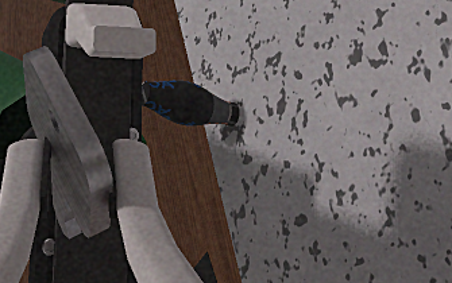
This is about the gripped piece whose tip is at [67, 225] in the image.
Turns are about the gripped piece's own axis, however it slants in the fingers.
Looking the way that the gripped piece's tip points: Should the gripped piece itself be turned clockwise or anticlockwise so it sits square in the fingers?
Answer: clockwise
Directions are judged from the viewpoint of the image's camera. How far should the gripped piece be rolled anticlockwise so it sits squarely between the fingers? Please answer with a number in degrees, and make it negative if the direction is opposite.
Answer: -26
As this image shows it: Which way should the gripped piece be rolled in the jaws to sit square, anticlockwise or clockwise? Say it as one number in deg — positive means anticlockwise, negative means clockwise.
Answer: -26
